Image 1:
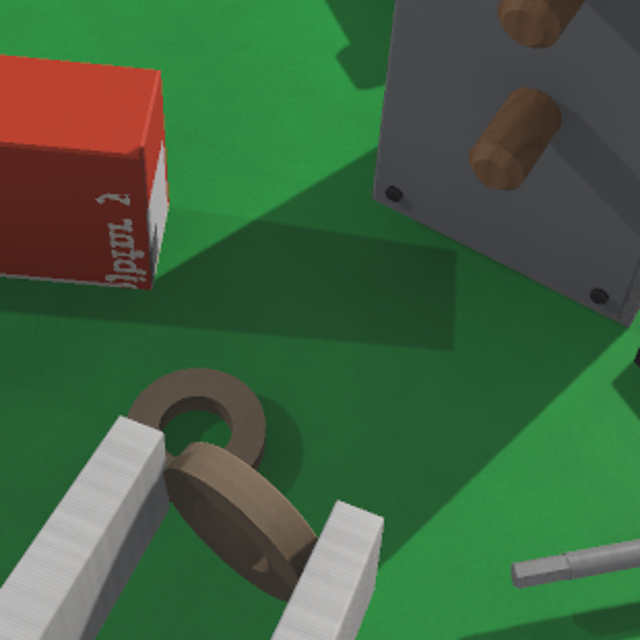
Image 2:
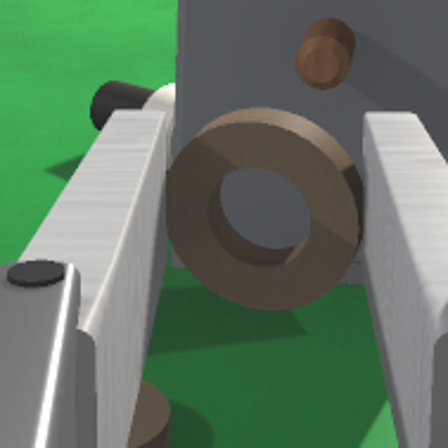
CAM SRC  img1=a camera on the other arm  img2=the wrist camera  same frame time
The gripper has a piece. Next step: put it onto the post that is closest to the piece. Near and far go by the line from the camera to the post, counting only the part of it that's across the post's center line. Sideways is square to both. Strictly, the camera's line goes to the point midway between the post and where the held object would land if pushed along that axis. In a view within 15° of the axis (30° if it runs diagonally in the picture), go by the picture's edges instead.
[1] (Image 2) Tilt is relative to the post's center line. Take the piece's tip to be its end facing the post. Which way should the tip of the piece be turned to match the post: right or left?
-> Left
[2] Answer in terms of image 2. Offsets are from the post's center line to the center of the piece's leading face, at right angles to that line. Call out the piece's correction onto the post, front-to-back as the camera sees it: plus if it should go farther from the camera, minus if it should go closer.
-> +1.3 mm
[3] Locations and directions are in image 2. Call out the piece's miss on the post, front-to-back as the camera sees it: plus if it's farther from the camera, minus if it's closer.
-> -1.3 mm
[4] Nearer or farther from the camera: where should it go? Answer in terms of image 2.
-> farther
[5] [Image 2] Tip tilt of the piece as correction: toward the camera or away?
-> As correction, the tip should be tilted 6° away from the camera.
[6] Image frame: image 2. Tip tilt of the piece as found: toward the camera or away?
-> As found, the tip is tilted 6° toward the camera.
